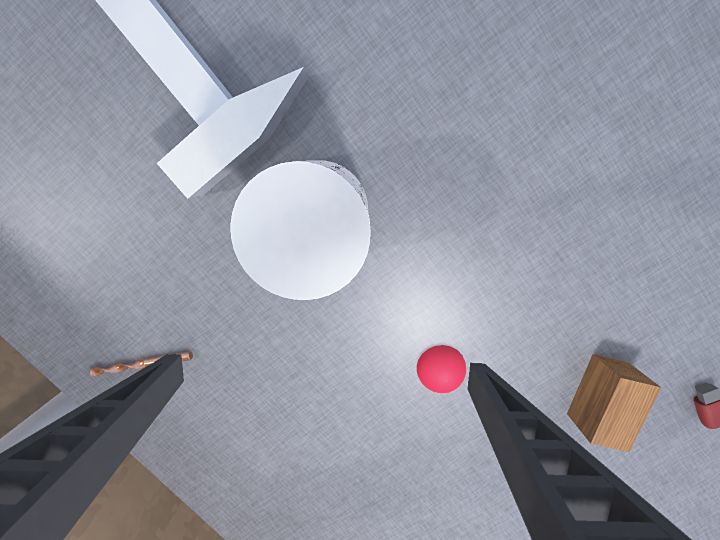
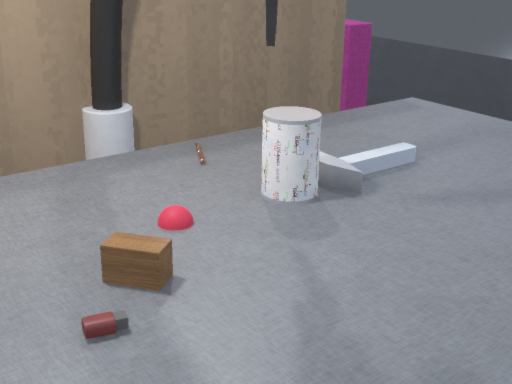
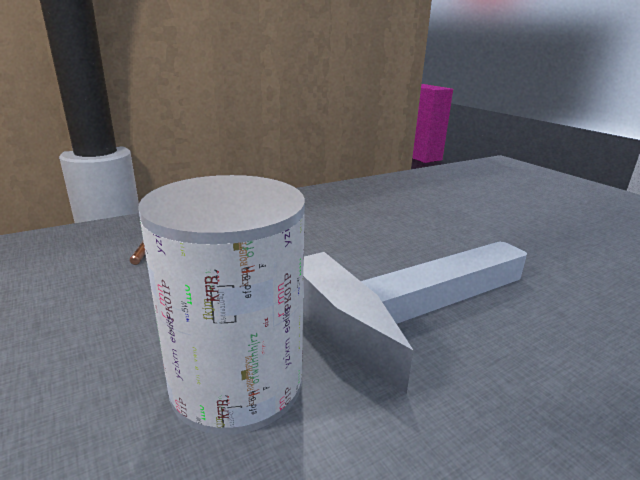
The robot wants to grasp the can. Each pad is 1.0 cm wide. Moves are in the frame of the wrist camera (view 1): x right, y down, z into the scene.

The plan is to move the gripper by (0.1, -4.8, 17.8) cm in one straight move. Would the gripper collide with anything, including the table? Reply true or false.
true

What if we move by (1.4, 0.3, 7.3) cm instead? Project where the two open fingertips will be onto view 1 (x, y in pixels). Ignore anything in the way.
(272, 339) and (457, 345)

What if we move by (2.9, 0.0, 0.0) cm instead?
(271, 367) and (557, 376)

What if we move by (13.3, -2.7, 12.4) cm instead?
(480, 278) and (628, 282)

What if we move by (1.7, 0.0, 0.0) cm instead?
(233, 367) and (519, 376)
